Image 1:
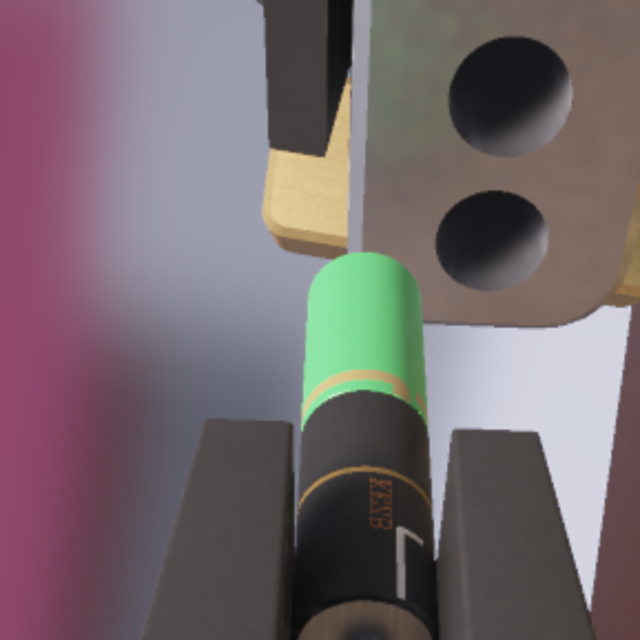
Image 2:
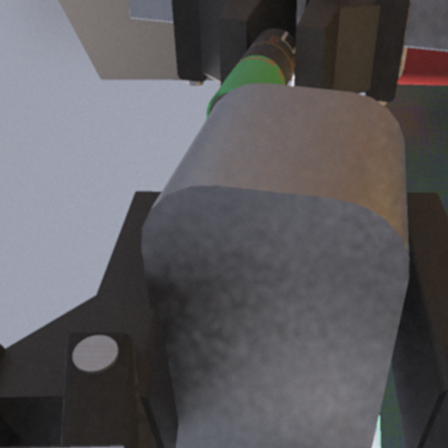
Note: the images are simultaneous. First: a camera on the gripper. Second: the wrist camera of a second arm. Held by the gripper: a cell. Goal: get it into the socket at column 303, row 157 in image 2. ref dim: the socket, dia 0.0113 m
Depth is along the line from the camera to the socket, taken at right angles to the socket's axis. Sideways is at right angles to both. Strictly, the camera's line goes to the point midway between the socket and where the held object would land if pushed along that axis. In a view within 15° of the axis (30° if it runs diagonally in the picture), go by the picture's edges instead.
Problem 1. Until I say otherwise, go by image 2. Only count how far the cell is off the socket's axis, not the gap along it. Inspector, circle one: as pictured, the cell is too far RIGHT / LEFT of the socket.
Left
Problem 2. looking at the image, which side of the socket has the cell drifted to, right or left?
left
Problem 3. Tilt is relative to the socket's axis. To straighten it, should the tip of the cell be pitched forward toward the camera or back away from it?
The tip should be pitched back away from the camera.
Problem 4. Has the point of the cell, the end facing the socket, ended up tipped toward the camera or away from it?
Toward the camera
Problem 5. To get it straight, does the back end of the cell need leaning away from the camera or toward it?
Toward the camera
